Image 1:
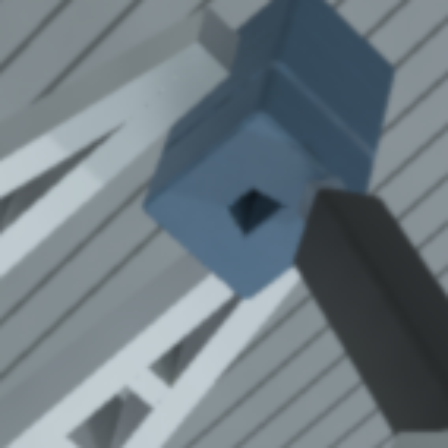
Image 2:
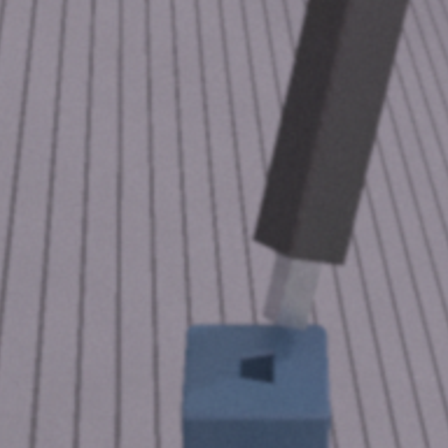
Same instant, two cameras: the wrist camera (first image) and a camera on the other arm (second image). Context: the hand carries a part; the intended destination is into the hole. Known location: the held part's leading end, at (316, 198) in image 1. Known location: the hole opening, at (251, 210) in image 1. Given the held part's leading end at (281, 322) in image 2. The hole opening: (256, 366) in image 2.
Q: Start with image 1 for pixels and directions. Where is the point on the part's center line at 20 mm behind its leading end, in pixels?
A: (392, 318)
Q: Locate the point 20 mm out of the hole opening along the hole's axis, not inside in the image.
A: (208, 355)
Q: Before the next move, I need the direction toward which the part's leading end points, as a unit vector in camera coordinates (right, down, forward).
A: [-0.35, -0.52, 0.78]
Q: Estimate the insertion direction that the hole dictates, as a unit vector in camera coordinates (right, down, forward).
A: [0.07, -0.61, 0.79]
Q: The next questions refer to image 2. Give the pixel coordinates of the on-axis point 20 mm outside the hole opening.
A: (255, 151)
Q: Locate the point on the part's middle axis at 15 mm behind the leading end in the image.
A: (322, 151)
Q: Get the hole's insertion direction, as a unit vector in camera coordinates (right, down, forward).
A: [0.00, 0.80, 0.59]
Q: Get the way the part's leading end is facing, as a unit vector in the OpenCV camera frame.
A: [-0.22, 0.94, 0.26]
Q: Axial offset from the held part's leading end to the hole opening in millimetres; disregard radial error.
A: 1.0 mm
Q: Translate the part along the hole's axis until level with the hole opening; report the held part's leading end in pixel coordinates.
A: (281, 332)
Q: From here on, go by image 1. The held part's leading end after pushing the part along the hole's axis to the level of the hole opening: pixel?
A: (318, 191)
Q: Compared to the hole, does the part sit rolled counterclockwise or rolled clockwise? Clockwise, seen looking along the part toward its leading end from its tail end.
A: counterclockwise
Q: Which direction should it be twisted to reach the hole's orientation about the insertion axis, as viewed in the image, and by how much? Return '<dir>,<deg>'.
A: clockwise,27
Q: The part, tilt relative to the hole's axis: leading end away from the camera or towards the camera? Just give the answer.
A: away
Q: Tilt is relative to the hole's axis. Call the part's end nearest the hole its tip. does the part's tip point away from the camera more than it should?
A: yes
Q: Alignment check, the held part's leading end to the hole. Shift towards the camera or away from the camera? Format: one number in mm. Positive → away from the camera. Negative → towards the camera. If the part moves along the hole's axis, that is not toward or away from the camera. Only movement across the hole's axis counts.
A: 3.5
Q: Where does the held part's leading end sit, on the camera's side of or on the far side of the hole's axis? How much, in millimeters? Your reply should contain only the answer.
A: 3.5 mm to the camera's side
